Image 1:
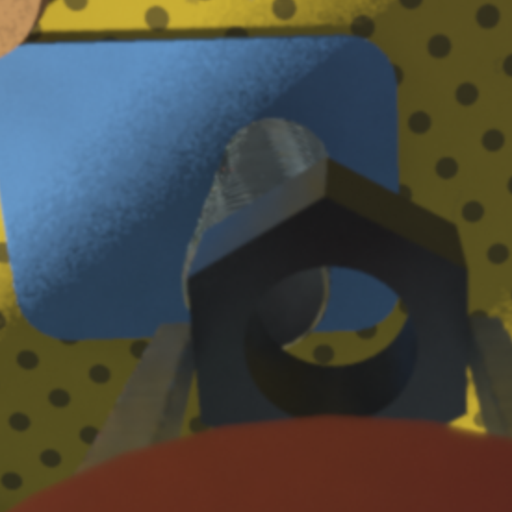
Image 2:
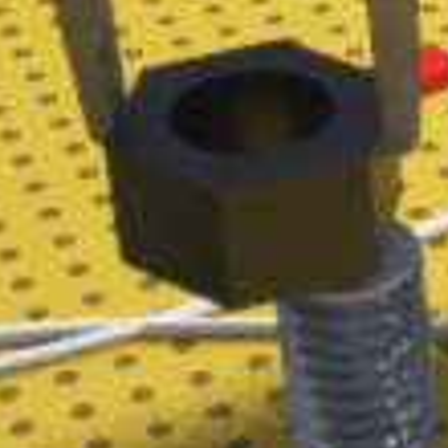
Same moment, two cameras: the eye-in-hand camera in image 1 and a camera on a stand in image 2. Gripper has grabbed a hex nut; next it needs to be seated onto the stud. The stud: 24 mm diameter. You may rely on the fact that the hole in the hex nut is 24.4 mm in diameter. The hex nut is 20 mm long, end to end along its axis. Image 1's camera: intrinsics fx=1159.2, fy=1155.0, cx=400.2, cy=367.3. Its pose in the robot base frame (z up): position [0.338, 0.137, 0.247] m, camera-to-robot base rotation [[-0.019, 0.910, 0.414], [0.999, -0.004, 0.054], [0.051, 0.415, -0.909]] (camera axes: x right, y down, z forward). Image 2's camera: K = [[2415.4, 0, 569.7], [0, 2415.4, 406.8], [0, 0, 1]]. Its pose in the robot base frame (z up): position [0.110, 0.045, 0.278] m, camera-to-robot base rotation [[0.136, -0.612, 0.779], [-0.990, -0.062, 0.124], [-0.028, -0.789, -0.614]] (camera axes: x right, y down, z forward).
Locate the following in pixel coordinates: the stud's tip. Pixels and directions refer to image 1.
(255, 288)
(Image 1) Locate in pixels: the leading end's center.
(333, 295)
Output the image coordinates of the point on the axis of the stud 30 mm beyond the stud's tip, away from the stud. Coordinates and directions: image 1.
(241, 367)
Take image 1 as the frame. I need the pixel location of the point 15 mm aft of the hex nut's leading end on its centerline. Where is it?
(331, 333)
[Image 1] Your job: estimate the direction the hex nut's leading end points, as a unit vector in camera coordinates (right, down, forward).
[-0.04, -0.43, 0.90]
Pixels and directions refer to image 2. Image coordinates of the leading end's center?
(264, 229)
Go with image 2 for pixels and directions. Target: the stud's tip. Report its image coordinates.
(345, 249)
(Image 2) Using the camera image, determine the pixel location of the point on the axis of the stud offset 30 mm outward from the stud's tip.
(328, 75)
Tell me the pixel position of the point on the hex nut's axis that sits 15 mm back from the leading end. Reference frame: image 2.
(255, 143)
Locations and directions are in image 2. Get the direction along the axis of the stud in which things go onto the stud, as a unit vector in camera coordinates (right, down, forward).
[0.03, 0.79, 0.61]
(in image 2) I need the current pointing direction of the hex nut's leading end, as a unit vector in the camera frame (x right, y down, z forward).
[0.02, 0.79, 0.61]
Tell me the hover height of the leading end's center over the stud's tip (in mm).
2.8
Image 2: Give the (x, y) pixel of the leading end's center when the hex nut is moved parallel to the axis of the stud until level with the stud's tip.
(266, 245)
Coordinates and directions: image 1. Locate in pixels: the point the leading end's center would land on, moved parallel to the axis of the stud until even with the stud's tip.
(333, 288)
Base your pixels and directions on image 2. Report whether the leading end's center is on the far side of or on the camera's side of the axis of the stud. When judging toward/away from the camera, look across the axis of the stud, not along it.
far side
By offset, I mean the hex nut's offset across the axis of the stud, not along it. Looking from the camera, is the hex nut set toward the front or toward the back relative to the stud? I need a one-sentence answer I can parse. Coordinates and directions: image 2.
It is set toward the back.
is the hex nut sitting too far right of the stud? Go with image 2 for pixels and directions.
no
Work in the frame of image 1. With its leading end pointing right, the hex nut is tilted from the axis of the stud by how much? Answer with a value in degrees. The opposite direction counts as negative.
+1
